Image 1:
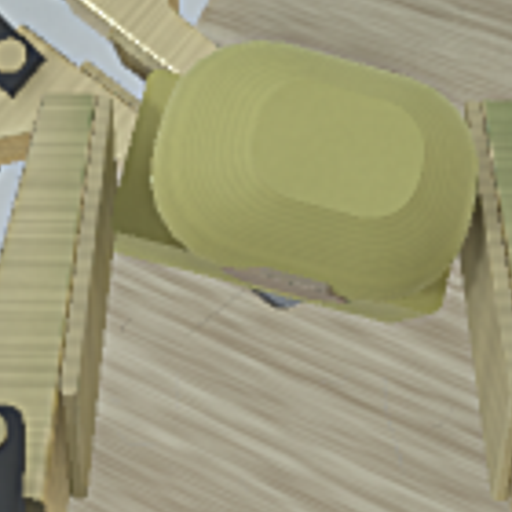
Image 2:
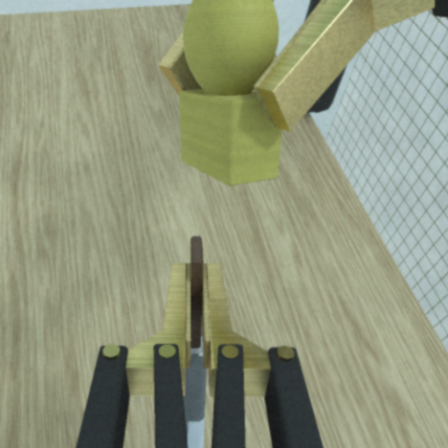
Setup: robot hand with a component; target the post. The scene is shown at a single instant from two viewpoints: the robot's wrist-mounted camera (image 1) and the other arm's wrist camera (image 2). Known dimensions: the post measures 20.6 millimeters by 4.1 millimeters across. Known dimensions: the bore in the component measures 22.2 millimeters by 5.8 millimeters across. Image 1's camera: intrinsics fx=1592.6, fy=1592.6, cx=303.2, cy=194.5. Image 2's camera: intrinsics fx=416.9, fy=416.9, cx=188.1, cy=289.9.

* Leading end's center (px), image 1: [270, 216]
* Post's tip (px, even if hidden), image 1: [311, 203]
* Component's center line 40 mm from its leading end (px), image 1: [326, 162]
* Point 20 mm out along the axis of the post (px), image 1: [333, 187]
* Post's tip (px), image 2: [196, 246]
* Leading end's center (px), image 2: [225, 168]
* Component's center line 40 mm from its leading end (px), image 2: [229, 9]
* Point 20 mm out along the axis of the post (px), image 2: [198, 188]
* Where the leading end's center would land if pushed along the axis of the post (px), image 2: [221, 251]
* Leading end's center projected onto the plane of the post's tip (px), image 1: [248, 234]
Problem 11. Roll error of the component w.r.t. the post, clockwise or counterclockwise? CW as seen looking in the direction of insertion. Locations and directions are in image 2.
Counterclockwise
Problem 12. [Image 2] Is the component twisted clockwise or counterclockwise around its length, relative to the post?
Counterclockwise
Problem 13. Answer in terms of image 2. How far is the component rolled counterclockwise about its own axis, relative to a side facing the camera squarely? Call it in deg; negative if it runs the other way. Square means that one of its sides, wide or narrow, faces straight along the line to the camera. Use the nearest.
29.4
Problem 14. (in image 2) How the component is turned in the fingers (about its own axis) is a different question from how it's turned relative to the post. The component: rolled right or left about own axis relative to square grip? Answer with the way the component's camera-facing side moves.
Left
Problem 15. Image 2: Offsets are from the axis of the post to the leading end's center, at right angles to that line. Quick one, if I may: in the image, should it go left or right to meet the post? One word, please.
left
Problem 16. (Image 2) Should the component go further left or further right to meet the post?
left
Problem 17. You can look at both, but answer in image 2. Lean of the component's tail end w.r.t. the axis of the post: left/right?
Left
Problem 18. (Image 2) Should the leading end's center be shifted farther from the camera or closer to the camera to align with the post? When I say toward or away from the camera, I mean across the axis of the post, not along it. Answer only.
Farther
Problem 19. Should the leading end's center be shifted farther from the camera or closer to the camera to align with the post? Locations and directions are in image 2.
Farther
